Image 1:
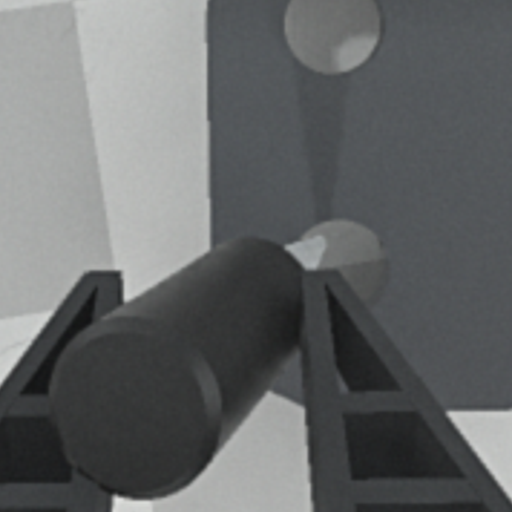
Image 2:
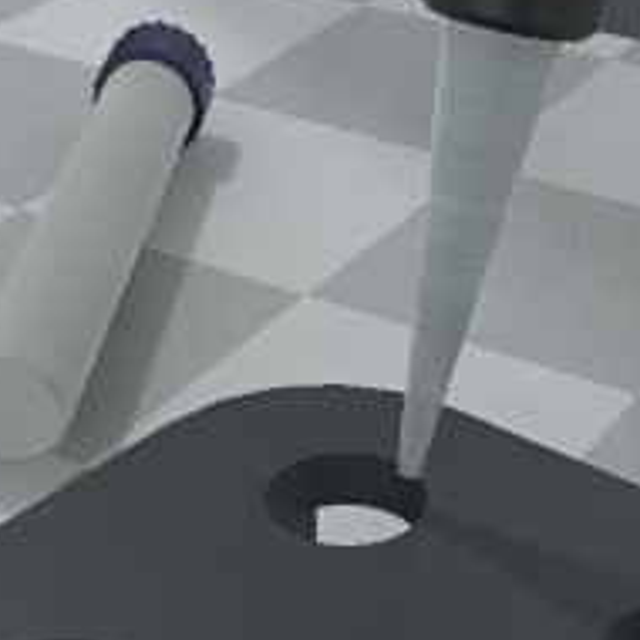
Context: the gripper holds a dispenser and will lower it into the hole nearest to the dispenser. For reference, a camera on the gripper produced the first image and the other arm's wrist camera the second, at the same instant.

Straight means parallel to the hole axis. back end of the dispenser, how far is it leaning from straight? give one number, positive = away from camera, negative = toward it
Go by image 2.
+12.7°

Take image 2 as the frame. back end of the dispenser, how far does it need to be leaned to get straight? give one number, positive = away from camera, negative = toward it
-12.7°

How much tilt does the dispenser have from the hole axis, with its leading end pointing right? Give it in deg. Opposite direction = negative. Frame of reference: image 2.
-9.9

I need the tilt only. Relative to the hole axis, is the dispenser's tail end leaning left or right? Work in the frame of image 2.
right
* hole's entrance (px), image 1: (339, 270)
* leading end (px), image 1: (319, 243)
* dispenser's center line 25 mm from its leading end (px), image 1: (280, 277)
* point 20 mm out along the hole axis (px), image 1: (355, 301)
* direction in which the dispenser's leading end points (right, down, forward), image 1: [0.26, -0.01, 0.96]
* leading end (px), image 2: (408, 473)
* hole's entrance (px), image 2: (346, 497)
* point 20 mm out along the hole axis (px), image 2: (347, 296)
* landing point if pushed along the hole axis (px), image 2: (407, 500)
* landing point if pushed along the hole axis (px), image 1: (318, 239)

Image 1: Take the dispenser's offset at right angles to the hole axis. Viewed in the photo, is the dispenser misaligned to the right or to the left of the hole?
Left
